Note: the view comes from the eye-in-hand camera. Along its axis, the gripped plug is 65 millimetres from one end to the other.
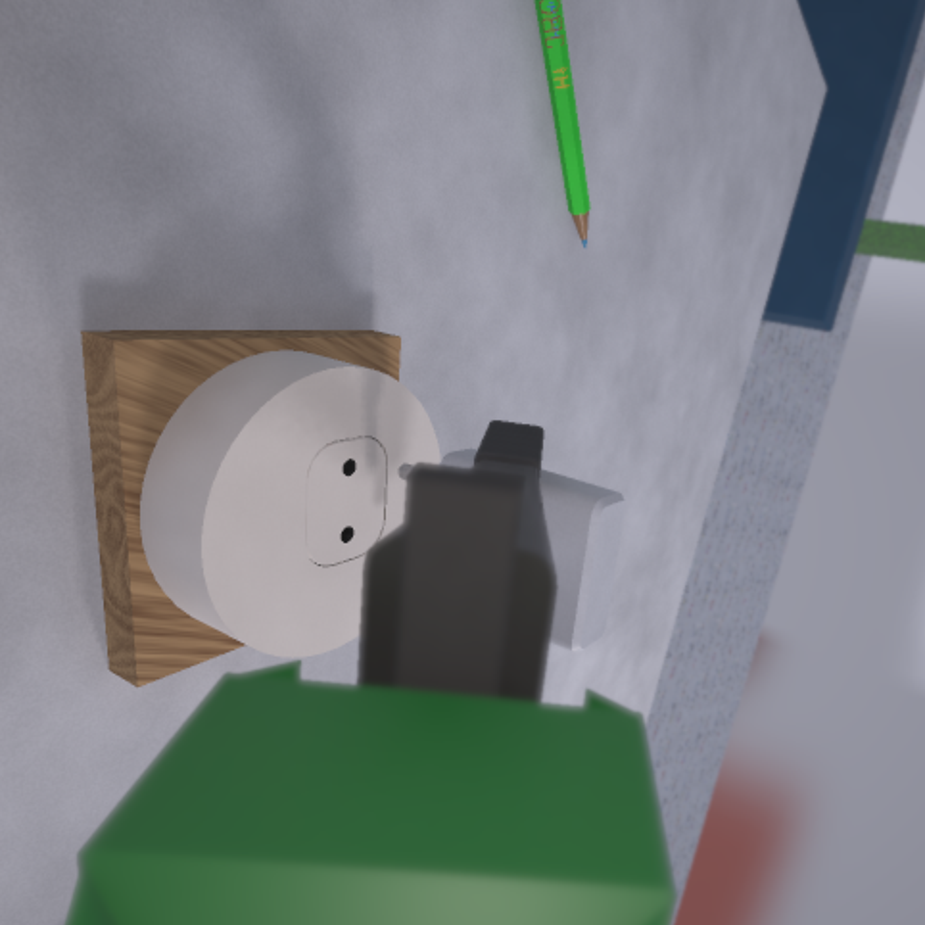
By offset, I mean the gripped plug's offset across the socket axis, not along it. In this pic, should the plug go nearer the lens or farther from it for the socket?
Nearer
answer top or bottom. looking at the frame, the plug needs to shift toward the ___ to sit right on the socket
bottom
